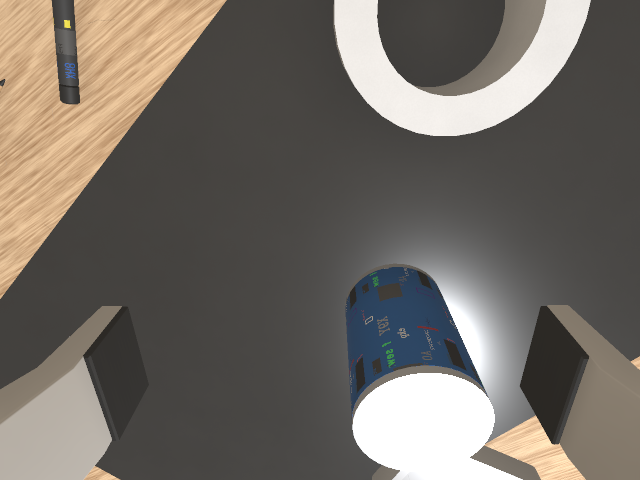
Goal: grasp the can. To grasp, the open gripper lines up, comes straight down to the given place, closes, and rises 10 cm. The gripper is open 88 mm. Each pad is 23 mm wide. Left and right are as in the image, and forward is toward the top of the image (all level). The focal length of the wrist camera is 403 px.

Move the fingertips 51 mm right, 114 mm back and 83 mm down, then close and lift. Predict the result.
It's held firmly, and lifts cleanly.

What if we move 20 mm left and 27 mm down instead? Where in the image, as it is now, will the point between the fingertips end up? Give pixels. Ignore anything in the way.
(261, 284)

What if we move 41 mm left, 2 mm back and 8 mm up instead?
(142, 376)
